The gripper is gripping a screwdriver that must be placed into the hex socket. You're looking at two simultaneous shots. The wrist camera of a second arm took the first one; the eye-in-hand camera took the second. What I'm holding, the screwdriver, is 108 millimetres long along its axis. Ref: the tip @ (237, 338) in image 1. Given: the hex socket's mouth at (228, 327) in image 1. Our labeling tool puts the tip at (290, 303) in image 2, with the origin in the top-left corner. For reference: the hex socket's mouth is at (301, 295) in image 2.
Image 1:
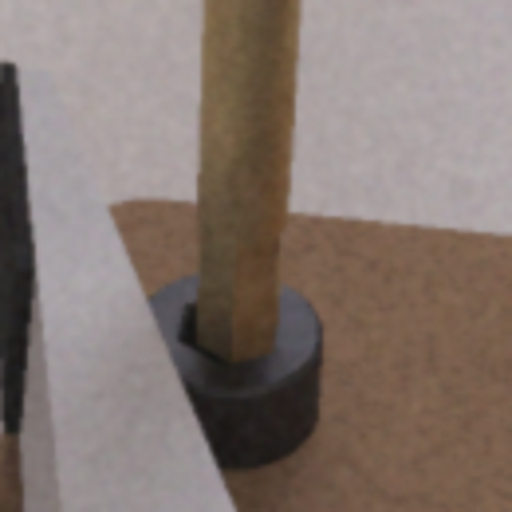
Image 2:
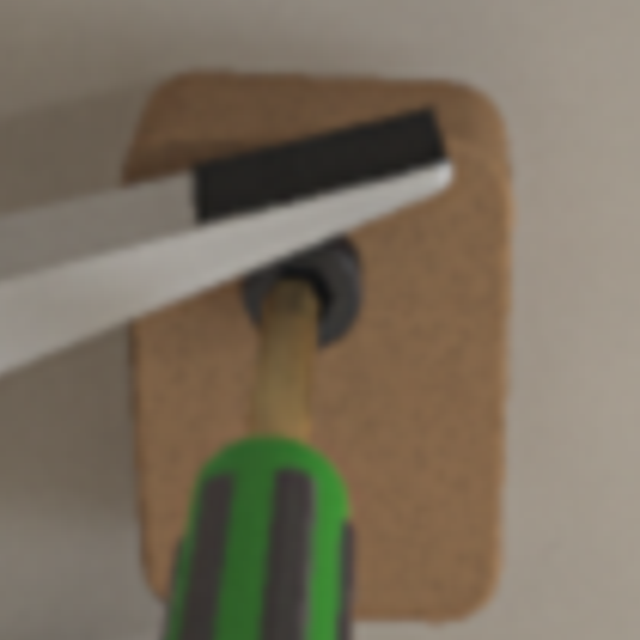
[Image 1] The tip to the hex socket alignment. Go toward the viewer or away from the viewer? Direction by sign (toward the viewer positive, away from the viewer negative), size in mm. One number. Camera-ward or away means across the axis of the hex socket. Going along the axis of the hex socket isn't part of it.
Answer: -1.2
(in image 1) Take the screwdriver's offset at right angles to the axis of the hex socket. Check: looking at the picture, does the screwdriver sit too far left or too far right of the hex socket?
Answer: Too far right
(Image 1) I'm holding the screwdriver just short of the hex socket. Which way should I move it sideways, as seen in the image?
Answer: Left.
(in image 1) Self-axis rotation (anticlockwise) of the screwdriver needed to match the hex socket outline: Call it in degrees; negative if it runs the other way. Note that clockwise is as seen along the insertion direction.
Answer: +1
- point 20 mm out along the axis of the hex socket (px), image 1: (236, 75)
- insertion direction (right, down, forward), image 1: [0.02, 0.78, 0.63]
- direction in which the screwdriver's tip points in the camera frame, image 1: [0.01, 0.79, 0.62]
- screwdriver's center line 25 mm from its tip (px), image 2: (281, 399)
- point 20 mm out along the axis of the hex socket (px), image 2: (292, 370)
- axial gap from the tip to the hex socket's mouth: 0.2 mm
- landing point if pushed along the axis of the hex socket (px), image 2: (291, 302)
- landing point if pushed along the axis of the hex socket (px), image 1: (237, 340)
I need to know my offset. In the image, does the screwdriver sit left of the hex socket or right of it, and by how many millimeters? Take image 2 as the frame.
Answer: Left of it, 1.0 mm
